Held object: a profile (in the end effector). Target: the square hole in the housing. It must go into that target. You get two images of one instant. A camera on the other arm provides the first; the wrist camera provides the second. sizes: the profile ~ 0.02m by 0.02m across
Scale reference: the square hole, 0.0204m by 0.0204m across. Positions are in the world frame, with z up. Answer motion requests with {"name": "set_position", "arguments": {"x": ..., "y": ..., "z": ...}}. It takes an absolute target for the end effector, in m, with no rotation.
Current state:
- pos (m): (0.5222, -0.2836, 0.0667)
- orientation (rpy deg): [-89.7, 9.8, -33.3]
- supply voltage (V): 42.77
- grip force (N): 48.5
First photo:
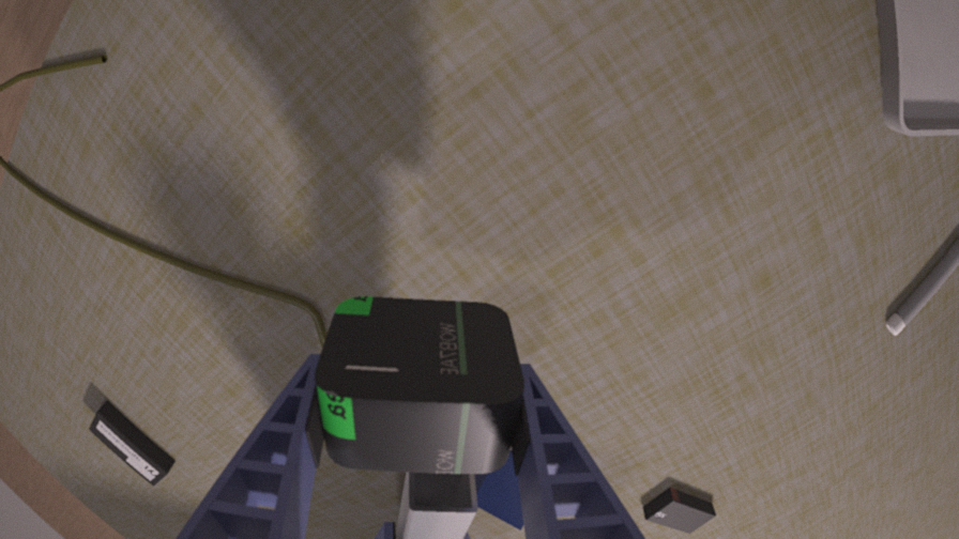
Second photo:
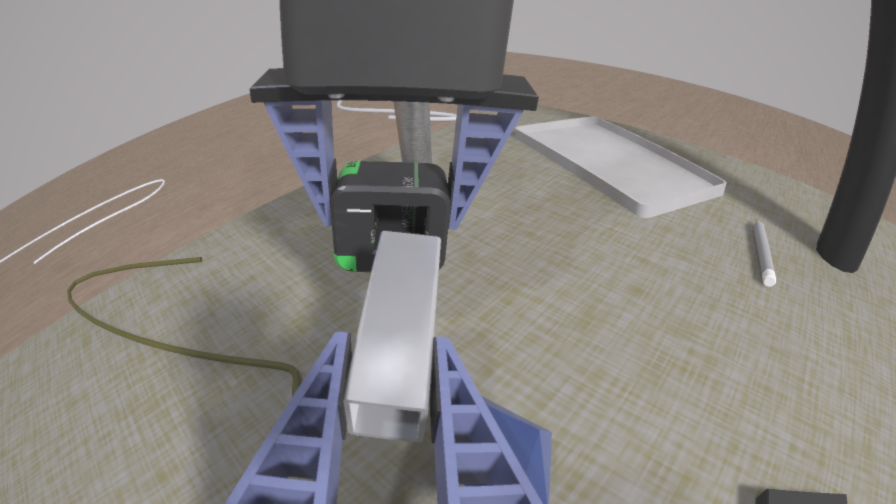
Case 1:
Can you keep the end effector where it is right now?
{"name": "set_position", "arguments": {"x": 0.5222, "y": -0.2836, "z": 0.0667}}
